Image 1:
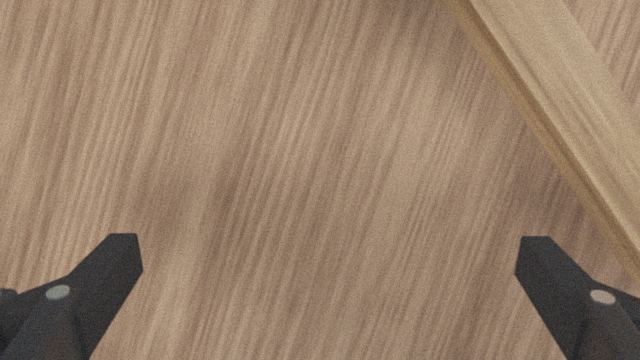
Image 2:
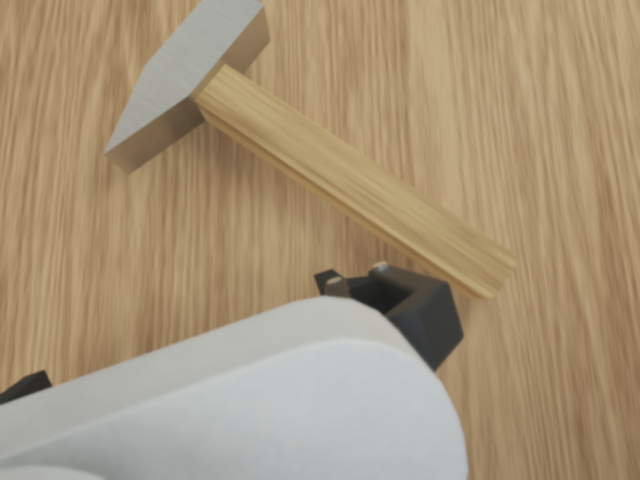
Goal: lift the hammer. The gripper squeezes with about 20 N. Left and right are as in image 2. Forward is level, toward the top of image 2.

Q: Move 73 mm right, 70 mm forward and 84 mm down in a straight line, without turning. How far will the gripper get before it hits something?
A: About 75 mm
